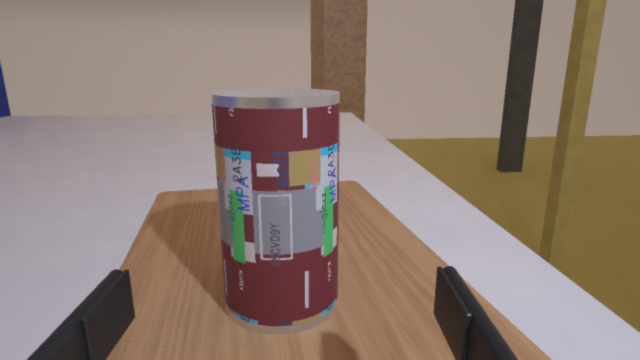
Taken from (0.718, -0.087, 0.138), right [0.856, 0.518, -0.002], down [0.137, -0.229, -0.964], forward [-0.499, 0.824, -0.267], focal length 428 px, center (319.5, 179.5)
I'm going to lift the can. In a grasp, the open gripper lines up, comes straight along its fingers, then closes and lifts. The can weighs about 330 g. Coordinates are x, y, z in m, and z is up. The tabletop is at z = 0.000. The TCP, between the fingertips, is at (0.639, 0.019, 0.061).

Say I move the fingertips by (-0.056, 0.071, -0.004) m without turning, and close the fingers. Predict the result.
It's held firmly, and lifts cleanly.

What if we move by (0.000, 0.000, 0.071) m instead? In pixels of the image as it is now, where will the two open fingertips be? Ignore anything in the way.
(104, 80) and (451, 79)

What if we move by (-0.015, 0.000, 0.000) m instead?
(106, 282) and (394, 279)

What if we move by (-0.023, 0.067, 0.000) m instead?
(220, 220) and (428, 219)
